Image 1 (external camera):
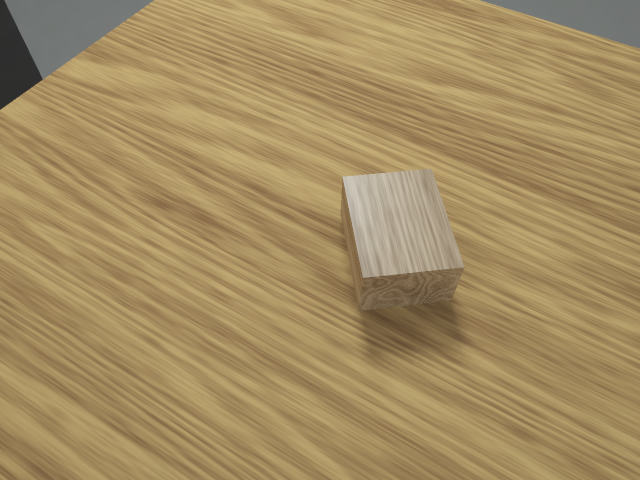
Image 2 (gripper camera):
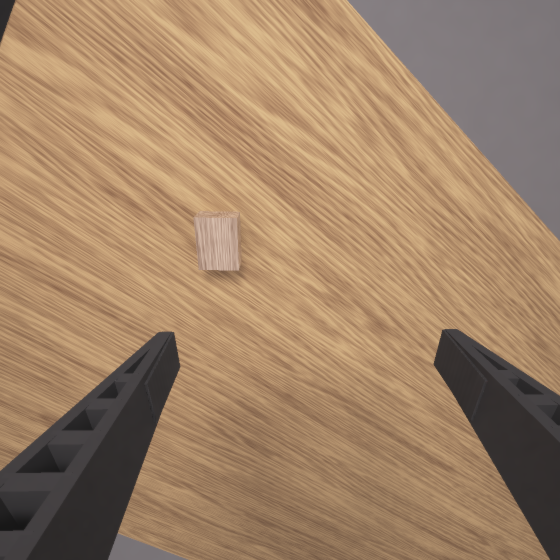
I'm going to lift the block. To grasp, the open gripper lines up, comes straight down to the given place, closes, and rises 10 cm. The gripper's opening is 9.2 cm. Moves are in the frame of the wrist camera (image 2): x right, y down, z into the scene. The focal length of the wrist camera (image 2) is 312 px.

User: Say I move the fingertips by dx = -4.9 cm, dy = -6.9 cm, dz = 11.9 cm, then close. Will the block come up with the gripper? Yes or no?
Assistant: Yes

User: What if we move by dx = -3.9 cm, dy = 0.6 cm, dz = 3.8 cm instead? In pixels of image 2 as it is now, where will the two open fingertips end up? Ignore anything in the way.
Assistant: (121, 345) and (314, 343)

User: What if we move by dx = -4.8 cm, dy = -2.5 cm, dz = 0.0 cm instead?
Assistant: (41, 278) and (302, 276)

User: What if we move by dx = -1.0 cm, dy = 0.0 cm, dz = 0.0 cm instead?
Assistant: (149, 349) and (409, 347)

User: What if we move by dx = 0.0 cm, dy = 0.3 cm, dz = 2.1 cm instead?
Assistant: (193, 346) and (412, 344)
